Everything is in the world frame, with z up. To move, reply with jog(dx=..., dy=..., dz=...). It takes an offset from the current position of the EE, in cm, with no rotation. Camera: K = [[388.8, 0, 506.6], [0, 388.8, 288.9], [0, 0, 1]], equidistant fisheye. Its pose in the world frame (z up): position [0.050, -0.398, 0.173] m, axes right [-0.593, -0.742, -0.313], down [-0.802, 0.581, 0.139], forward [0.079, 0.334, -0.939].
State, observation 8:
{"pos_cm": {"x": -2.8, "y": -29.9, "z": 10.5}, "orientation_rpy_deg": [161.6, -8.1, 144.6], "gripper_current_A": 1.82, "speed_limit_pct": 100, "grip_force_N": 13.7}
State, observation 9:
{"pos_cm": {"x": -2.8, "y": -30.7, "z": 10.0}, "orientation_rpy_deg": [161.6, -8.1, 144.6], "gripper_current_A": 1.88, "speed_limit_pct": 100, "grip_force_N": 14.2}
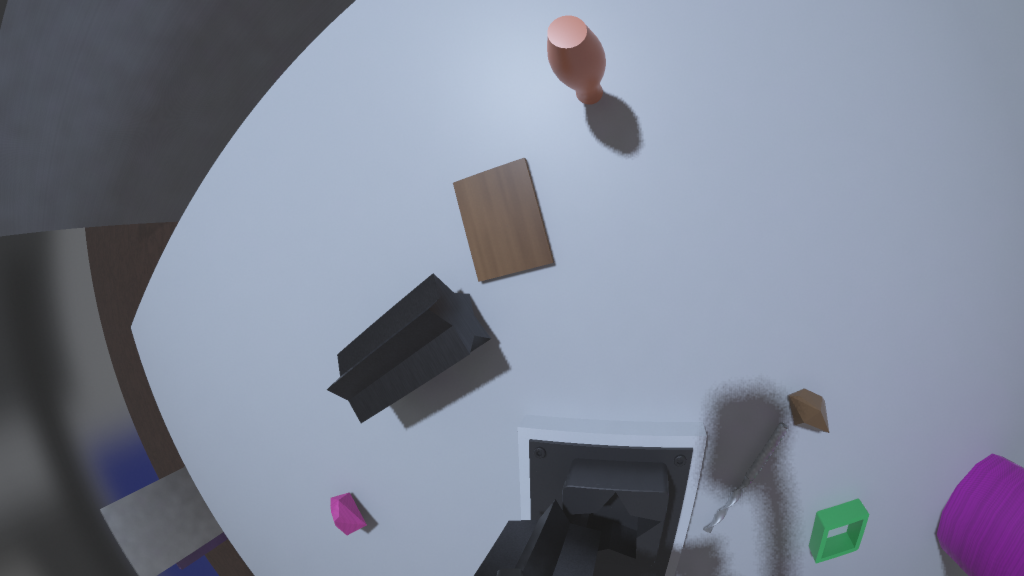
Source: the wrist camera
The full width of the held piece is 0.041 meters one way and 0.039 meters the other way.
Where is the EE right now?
{"x": -2.8, "y": -30.7, "z": 10.0}
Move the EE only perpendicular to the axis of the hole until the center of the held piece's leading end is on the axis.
jog(dx=-1.2, dy=-2.1, dz=0.0)
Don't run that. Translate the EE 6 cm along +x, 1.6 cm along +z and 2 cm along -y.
jog(dx=6.0, dy=-2.0, dz=1.6)
